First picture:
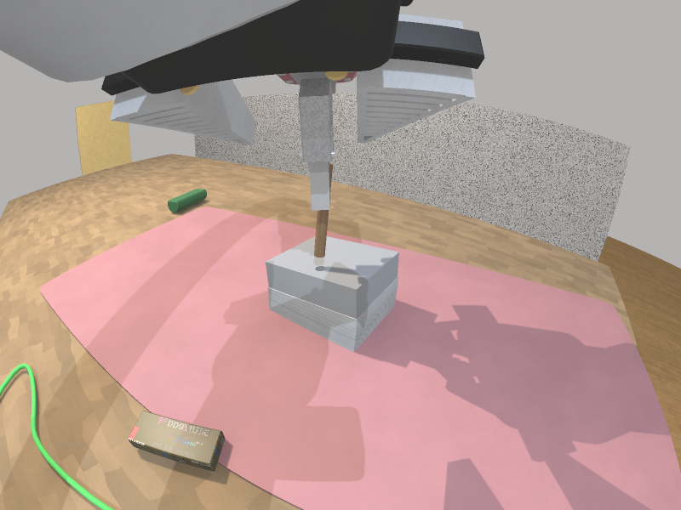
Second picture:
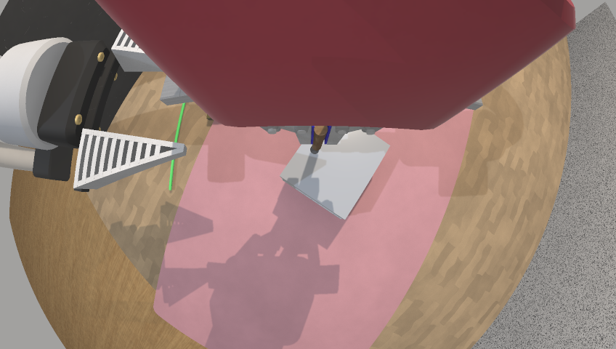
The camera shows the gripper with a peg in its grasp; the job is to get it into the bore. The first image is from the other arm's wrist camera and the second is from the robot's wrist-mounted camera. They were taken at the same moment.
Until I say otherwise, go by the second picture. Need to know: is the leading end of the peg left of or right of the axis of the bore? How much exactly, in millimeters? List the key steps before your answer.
Tip at (316, 146), bore at (314, 149)
Gap along the axis ≈ 9.5 mm
Pushed straight in, it lands at (316, 149)
Its miss has a component of 1.5 px right
Scale that way ≈ 1.16 px/mm
Offset = 1.5 / 1.16 = 1.3 mm
Answer: 1.3 mm right
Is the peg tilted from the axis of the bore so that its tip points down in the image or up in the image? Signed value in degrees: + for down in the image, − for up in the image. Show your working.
Tip at (316, 146)
50 mm back along its center line: (319, 133)
If it were straight, that would be at (319, 124)
The difference has a component of 9.2 px down in the image
At about 1.57 px/mm, that's 9.2 / 1.57 = 5.9 mm
Its back end leans asin(5.9 / 50) = 7° that way, so its tip points up in the image
Answer: -7
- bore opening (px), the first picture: (320, 268)
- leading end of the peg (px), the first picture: (319, 255)
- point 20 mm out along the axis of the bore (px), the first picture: (319, 241)
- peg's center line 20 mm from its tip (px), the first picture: (321, 227)
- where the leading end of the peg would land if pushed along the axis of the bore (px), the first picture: (320, 267)
